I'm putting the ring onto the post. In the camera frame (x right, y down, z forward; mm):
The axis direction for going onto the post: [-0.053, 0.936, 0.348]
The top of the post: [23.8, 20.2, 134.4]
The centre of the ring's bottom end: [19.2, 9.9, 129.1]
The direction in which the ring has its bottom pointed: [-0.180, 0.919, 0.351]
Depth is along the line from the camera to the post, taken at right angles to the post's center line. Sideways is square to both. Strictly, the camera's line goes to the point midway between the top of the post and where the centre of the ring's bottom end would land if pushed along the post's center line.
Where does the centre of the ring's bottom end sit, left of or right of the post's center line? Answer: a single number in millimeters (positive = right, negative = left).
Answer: -4.8
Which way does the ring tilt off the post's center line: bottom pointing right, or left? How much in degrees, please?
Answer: Left, 7 deg
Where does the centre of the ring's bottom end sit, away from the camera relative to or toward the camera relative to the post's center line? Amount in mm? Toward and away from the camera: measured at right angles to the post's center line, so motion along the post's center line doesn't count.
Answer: Toward, 2.4 mm
